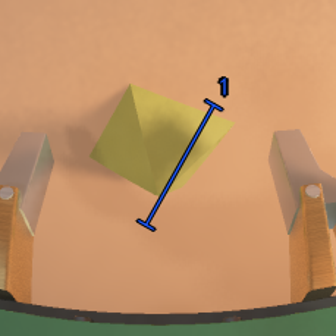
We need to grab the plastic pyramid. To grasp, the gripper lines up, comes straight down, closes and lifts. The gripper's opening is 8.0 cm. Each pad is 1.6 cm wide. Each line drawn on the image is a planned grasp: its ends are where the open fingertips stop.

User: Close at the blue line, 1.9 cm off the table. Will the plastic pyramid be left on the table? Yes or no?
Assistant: Yes
